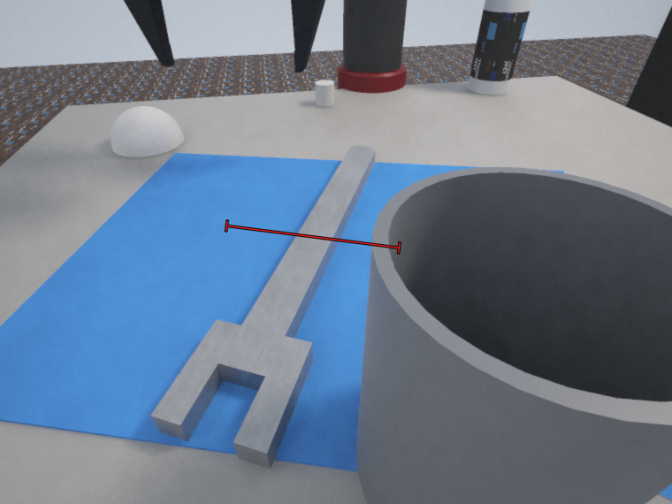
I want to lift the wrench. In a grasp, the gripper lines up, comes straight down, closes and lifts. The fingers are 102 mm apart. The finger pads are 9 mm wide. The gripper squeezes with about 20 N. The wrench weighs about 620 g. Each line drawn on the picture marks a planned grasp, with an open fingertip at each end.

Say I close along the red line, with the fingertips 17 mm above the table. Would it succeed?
No.
